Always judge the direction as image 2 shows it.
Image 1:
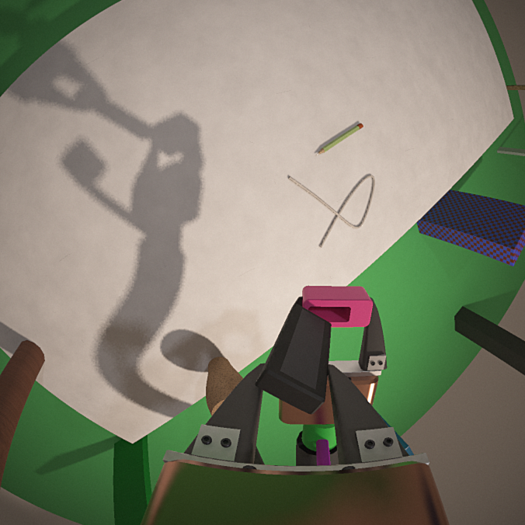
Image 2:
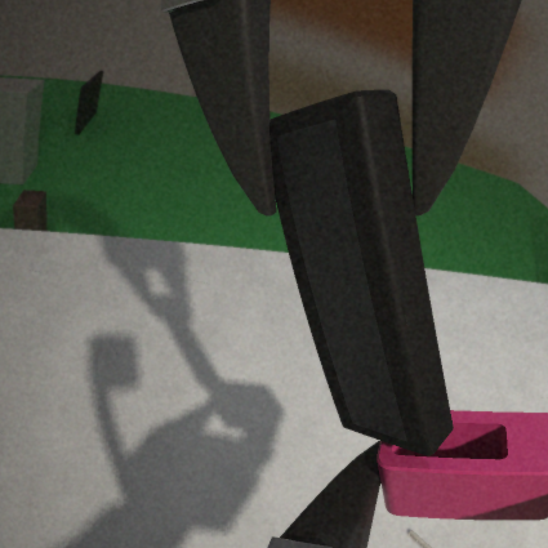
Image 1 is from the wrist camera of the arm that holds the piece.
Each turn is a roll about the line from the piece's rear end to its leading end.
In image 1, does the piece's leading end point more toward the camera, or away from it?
away
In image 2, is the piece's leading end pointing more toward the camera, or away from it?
away
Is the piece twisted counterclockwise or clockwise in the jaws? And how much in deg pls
clockwise, 27 degrees
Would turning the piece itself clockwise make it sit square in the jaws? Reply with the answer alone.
no
